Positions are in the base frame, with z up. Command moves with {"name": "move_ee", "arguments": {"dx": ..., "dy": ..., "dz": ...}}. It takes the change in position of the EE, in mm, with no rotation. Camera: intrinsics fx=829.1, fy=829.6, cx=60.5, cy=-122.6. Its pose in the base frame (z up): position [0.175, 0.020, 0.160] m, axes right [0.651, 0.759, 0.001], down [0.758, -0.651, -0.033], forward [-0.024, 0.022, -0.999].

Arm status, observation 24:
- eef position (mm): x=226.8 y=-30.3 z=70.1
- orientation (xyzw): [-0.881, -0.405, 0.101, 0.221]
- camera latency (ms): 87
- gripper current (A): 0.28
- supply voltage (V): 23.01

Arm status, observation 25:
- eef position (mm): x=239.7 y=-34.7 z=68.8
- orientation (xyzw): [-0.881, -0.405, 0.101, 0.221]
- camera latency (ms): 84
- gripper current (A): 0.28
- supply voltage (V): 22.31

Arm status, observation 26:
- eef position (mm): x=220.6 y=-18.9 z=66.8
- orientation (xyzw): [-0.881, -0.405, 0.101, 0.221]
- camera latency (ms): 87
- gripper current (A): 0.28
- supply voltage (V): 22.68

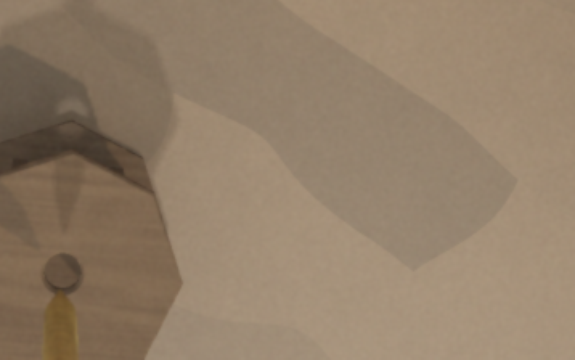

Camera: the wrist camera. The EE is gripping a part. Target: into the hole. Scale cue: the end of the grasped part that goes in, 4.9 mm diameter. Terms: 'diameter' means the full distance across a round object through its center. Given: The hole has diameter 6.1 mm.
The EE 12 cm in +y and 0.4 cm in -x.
{"name": "move_ee", "arguments": {"dx": -4.0, "dy": 120.0, "dz": 0.0}}
